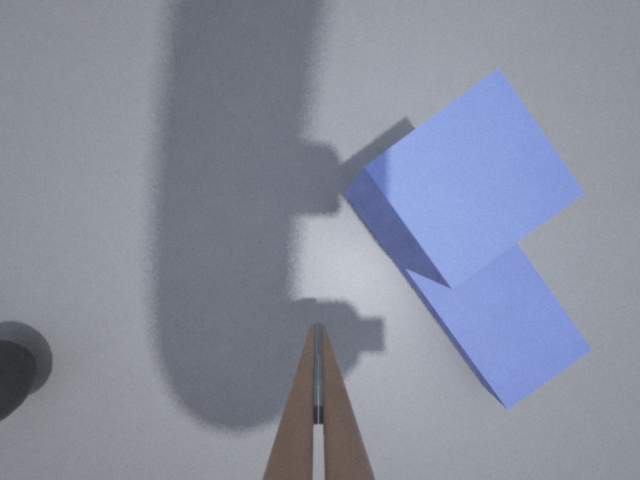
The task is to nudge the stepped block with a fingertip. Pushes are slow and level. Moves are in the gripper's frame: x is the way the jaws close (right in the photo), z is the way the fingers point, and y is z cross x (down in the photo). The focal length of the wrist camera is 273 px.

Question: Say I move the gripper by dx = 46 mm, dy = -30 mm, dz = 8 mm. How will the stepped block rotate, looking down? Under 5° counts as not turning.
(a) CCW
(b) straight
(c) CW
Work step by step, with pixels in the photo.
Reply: The push goes from [317, 329] to [427, 256].
In the photo, it goes mostly right.
The center of mass is at [453, 235].
The push's line passes through the center of mass.
Pushing right, through the center of mass, slides it with almost no turn.
Answer: b

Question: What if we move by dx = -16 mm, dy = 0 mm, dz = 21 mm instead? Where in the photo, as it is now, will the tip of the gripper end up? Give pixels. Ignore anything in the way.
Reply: [284, 304]

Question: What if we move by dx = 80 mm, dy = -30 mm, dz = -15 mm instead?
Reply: [554, 278]
